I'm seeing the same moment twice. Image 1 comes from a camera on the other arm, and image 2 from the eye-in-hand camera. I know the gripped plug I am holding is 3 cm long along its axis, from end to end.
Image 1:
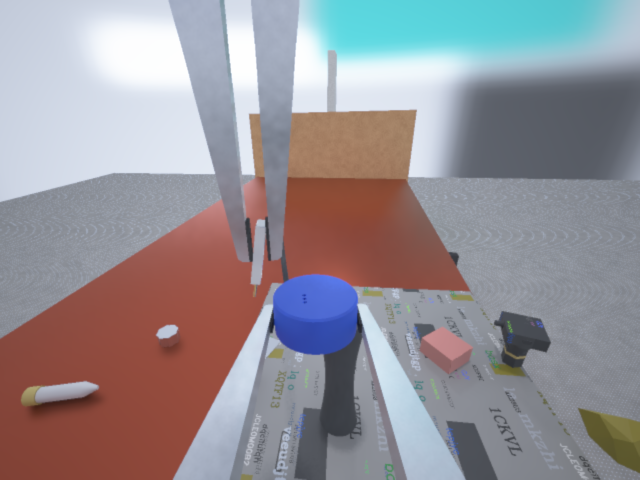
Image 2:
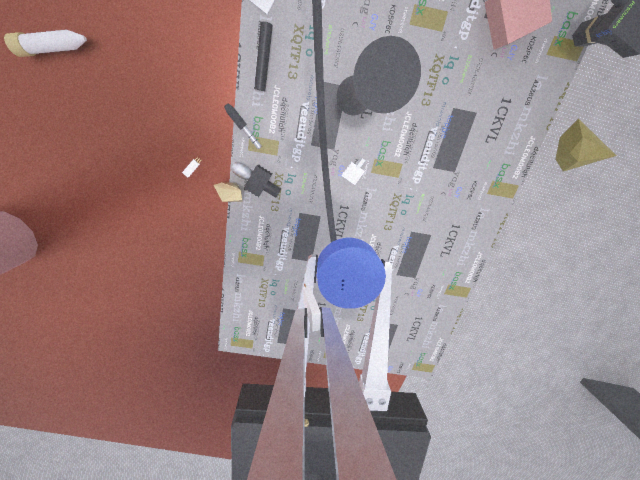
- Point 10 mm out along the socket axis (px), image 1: [303, 277]
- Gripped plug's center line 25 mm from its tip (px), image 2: [314, 316]

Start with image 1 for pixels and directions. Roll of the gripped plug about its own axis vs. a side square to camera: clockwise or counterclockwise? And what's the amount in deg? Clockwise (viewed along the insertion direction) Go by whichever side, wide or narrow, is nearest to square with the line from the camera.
Unclear from this view: somewhere between 24° clockwise and 4° counterclockwise. A closer look or another angle would help.
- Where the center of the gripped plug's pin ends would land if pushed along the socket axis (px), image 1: [256, 300]
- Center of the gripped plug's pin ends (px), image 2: [304, 288]
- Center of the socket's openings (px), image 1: [304, 298]
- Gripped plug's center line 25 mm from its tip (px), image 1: [260, 234]
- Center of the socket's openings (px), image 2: [342, 285]
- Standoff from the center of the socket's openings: 3.7 mm

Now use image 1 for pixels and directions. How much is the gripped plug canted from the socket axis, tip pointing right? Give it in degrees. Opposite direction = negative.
-10

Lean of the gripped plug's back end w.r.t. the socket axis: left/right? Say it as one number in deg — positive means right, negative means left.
10
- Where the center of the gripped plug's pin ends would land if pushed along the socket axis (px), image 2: [304, 285]
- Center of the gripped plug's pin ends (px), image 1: [255, 293]
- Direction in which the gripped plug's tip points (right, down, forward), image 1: [-0.14, 0.93, 0.35]

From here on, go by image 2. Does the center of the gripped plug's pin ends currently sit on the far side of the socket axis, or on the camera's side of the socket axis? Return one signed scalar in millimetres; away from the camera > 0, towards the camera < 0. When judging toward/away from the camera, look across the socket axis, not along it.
-2.7
